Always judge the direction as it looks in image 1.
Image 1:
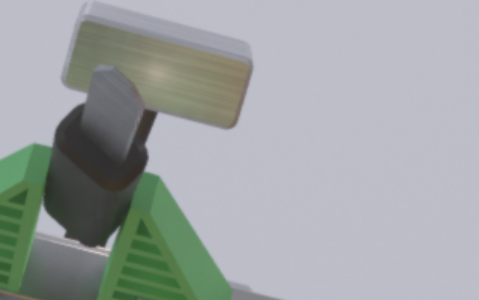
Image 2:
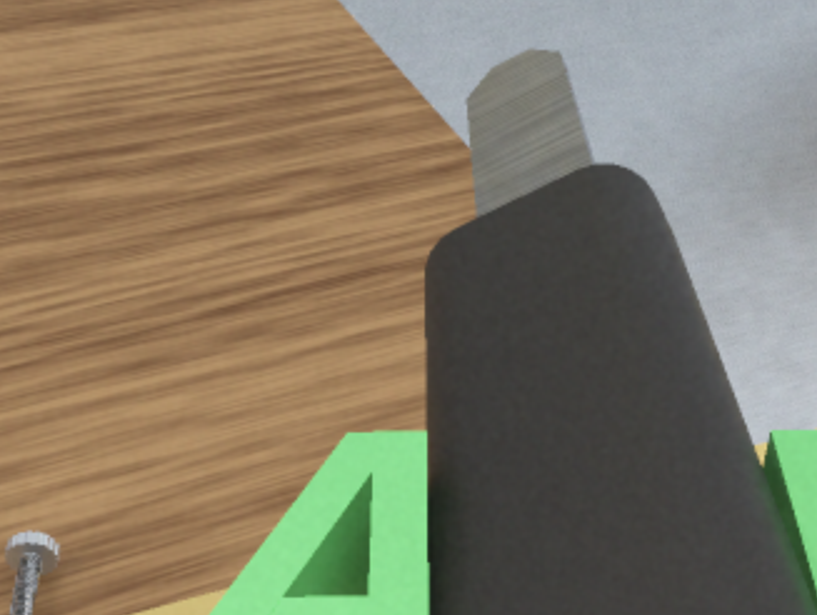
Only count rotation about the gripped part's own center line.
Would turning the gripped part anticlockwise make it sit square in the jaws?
Yes
